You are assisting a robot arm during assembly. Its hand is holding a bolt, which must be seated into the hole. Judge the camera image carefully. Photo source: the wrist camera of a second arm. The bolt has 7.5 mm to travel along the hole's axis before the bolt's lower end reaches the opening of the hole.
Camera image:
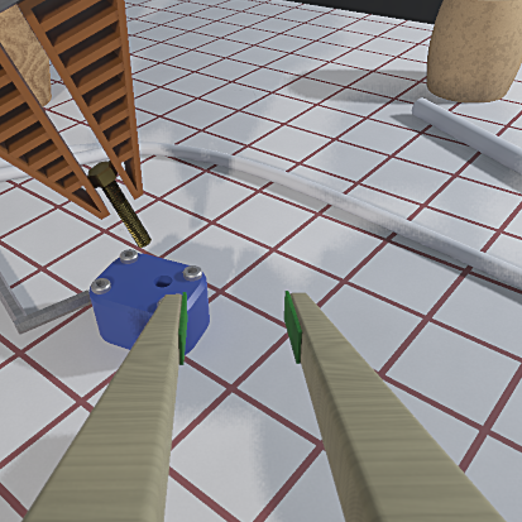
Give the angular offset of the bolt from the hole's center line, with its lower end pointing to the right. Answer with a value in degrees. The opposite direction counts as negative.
19.9

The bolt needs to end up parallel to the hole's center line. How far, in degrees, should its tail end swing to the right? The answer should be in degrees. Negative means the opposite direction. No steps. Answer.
19.9

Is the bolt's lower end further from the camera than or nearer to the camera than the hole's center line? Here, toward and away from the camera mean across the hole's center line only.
Further

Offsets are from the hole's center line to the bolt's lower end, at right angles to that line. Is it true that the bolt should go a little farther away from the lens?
No
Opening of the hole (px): (163, 281)
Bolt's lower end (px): (144, 242)
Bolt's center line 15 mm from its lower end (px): (121, 205)
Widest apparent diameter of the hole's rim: 19 px
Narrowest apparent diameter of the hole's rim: 12 px
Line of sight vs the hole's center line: 51.2 degrees
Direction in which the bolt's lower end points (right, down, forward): [0.39, 0.69, 0.62]
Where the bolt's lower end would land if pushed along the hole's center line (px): (148, 261)
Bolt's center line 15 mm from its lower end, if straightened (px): (138, 201)
